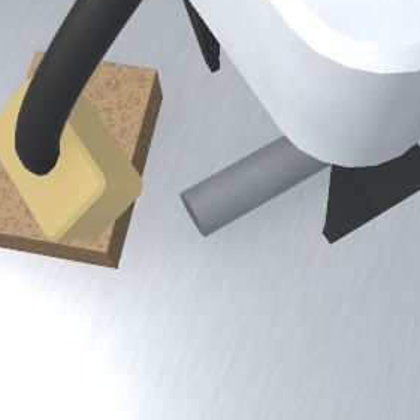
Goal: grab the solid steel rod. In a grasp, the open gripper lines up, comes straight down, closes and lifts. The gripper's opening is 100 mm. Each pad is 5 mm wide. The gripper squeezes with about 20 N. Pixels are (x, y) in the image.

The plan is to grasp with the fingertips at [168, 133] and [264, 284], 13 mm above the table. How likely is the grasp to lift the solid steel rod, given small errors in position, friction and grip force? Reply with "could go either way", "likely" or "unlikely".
could go either way
